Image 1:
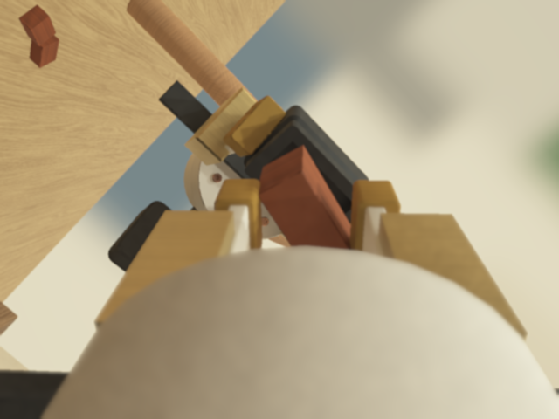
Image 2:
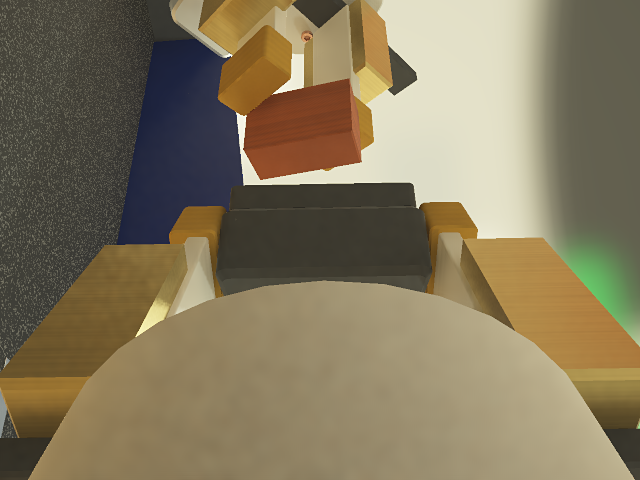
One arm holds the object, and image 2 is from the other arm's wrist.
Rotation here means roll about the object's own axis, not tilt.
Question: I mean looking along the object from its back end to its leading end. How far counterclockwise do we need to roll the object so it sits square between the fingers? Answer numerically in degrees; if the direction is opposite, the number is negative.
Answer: -30

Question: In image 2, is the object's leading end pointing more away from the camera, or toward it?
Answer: toward

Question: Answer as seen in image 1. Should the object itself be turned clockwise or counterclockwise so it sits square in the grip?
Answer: clockwise

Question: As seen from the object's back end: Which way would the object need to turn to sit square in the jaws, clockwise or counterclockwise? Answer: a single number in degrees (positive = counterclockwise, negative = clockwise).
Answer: -30
